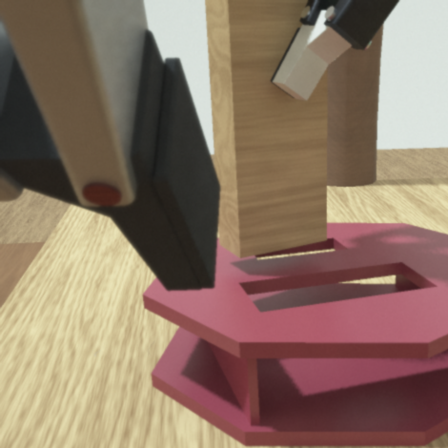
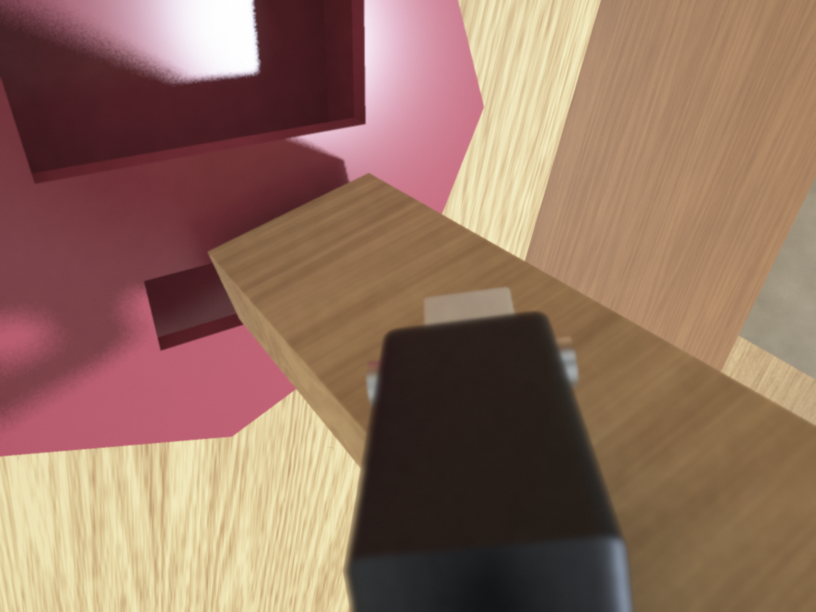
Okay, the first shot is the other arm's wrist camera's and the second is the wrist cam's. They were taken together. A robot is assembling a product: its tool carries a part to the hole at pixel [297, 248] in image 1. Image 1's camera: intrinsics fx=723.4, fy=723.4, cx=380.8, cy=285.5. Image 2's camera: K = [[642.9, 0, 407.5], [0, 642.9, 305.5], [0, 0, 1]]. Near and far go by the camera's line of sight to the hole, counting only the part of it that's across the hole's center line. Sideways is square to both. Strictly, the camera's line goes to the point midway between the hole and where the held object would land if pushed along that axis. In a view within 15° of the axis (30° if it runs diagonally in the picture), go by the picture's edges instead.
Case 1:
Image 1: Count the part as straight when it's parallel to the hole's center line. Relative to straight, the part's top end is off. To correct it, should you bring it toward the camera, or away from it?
away
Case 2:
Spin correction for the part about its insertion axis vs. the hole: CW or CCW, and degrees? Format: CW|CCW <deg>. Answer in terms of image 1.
CW 13
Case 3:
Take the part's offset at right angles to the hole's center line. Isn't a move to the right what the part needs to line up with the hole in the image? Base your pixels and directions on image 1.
Yes
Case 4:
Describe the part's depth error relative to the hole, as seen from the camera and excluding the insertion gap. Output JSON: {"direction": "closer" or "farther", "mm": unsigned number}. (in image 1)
{"direction": "closer", "mm": 15.2}
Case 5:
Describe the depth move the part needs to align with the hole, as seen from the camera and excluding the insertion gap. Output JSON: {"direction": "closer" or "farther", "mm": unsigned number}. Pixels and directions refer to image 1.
{"direction": "farther", "mm": 15.2}
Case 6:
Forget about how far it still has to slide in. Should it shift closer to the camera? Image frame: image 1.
No
